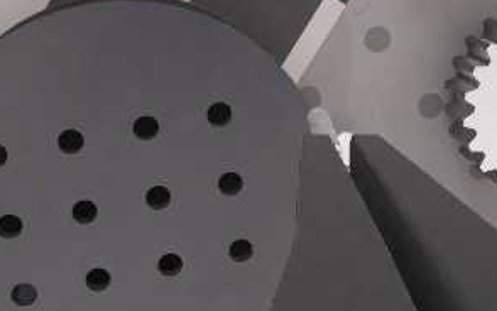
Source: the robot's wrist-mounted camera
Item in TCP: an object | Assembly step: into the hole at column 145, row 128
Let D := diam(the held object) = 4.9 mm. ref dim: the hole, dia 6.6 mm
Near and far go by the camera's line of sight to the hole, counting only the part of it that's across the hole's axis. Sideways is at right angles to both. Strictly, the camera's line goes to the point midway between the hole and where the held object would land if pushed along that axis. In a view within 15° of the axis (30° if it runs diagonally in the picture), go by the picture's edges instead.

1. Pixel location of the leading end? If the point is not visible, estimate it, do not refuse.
[318, 116]

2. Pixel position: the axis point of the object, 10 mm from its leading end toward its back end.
[322, 128]

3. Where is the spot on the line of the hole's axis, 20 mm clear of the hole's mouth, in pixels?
[147, 153]

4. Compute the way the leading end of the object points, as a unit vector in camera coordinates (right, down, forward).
[0.00, -0.17, 0.98]

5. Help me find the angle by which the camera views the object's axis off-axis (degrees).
17

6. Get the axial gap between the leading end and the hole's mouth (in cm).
2.0

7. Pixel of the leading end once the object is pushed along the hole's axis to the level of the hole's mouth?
[299, 95]

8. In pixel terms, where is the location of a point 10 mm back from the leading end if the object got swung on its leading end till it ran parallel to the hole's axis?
[328, 128]

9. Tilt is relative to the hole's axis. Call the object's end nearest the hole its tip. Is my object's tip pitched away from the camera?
Yes.

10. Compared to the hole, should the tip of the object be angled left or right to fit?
Left.

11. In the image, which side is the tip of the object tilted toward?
Right

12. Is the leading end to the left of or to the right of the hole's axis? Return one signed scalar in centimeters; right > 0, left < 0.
4.0
